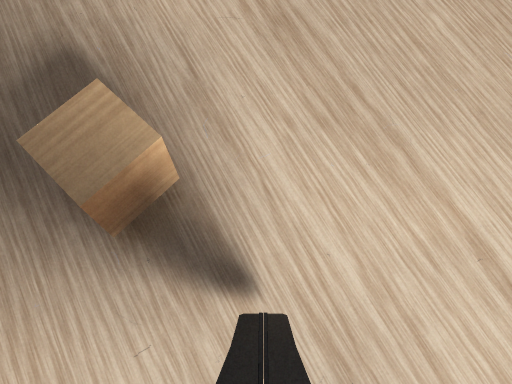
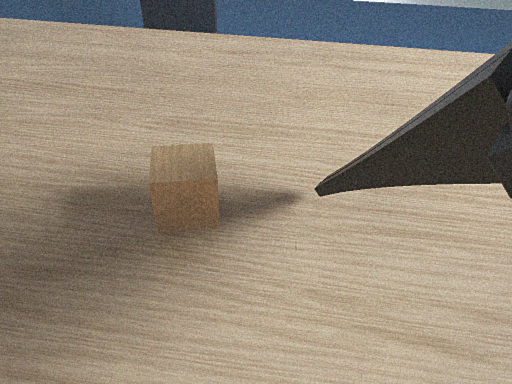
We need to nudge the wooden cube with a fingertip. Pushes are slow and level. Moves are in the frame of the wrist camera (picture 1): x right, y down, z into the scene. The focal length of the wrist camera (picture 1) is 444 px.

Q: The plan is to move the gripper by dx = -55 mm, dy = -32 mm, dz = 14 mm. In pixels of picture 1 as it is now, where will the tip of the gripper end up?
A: (78, 199)

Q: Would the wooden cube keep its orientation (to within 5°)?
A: No.
